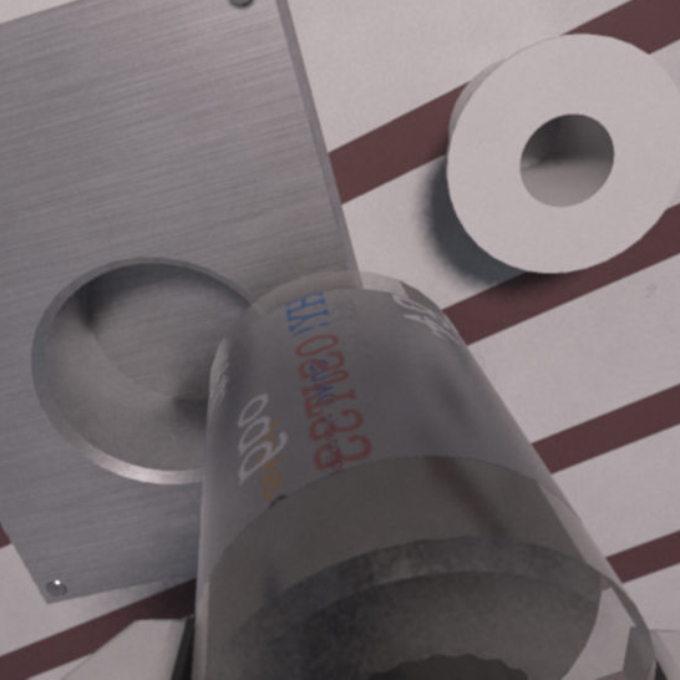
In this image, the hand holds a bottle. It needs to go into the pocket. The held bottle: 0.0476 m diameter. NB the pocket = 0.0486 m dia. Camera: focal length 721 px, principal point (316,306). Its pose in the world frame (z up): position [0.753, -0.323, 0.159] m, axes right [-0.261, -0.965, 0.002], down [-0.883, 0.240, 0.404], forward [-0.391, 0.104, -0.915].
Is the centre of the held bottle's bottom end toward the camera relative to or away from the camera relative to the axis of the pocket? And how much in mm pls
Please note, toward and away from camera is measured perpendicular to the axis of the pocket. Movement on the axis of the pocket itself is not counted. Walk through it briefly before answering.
Leading end at (338,385), pocket at (161,378)
Gap along the axis ≈ 11.2 mm
Pushed straight in, it lands at (336,357)
Its miss has a component of 49.7 px toward the camera
Scale that way ≈ 4.35 px/mm
Offset = 49.7 / 4.35 = 11.4 mm
Answer: Toward, 11.4 mm
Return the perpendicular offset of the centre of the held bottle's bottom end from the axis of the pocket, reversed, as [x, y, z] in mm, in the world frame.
[4.5, 35.5, 0.0]
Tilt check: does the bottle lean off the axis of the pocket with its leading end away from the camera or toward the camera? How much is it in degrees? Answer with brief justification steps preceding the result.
Leading end at (338,385)
50 mm back along its center line: (392,589)
If it were straight, that would be at (350,591)
The difference has a component of 6.2 px toward the camera
At about 6.29 px/mm, that's 6.2 / 6.29 = 1.0 mm
Its rear end leans asin(1.0 / 50) = 1° that way, so its leading end points away from the camera
Answer: Away, 1 deg
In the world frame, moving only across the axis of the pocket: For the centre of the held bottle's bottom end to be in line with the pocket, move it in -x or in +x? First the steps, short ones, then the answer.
Move right ≈ -33.9 mm, along [-0.44, -0.90, 0.00]
Move away from the camera ≈ 11.4 mm, along [-0.90, 0.44, 0.00]
x: -33.9 × -0.44 + 11.4 × -0.9 = 4.7 mm
Answer: +x
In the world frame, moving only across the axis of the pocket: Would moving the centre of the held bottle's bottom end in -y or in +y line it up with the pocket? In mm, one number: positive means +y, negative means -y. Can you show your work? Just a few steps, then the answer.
Move right ≈ -33.9 mm, along [-0.44, -0.90, 0.00]
Move away from the camera ≈ 11.4 mm, along [-0.90, 0.44, 0.00]
y: -33.9 × -0.9 + 11.4 × 0.44 = 35.5 mm
Answer: 35.5
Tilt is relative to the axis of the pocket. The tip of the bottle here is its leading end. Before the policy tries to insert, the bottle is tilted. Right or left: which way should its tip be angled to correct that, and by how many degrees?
Right, 6 degrees
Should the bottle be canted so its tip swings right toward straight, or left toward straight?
Right
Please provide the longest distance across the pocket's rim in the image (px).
242 px
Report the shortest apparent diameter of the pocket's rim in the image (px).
205 px
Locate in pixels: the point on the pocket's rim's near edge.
(174,269)
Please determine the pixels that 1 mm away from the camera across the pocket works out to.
4.3
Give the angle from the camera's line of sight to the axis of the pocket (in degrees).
32 deg
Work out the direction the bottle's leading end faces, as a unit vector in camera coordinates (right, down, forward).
[-0.11, -0.40, 0.91]
